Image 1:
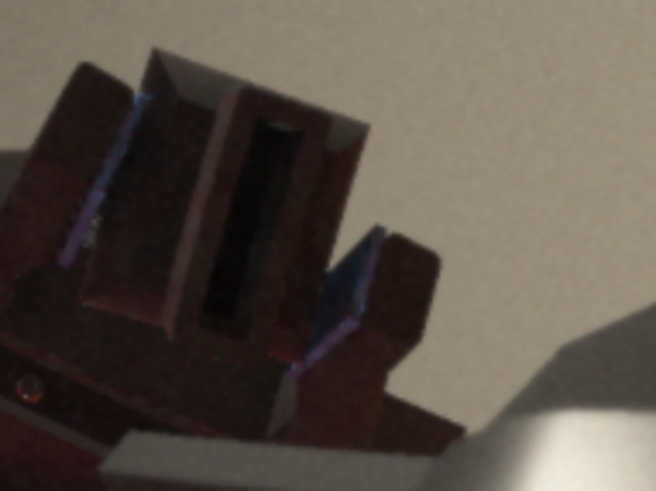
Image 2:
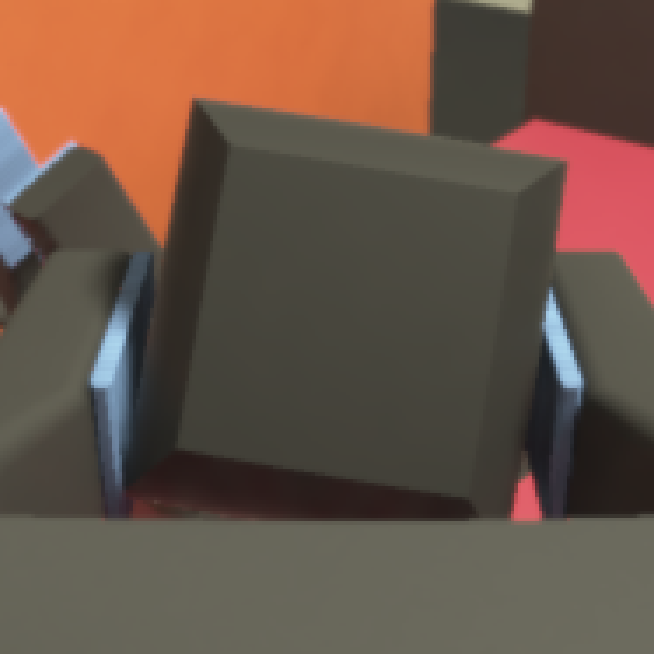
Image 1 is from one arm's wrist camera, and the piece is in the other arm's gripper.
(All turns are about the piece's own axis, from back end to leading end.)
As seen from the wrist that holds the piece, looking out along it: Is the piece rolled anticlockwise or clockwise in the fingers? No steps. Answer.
Clockwise
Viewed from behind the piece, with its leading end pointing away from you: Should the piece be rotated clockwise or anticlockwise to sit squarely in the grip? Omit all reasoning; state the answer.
Anticlockwise
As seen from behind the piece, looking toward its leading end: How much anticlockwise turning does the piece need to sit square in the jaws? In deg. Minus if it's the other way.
10
